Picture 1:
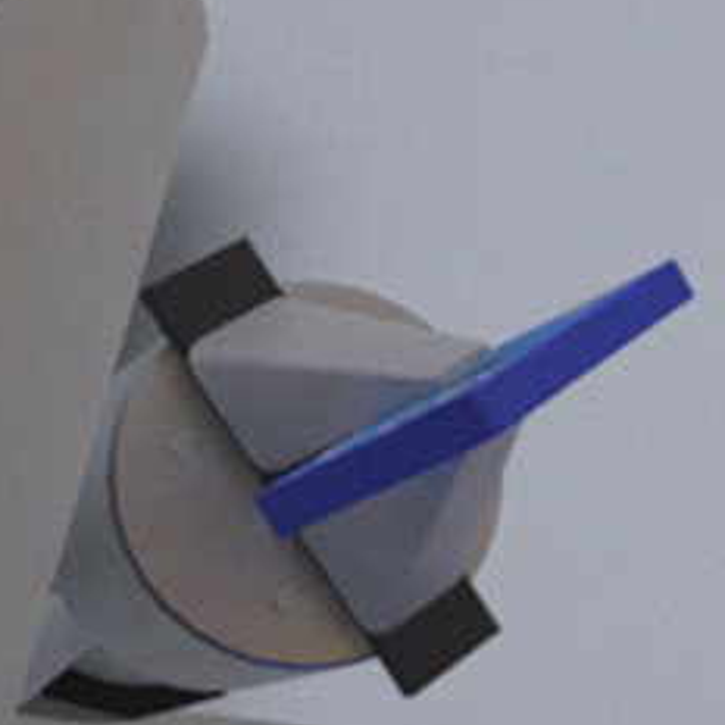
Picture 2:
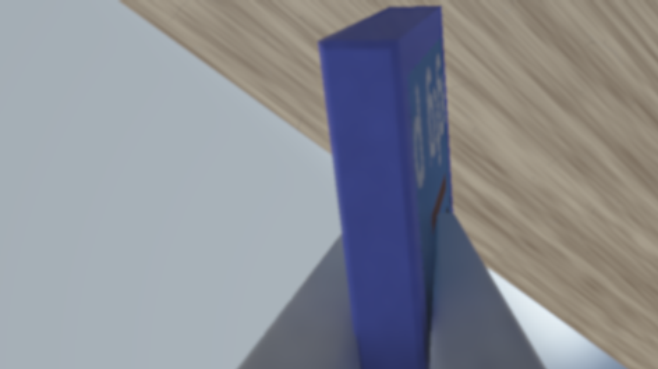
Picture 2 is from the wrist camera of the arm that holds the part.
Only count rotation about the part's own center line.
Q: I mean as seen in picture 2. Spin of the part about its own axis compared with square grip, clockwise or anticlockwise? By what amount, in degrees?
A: Anticlockwise, 0.6°

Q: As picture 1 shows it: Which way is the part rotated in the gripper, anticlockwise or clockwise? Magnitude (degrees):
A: Clockwise, 0.6°
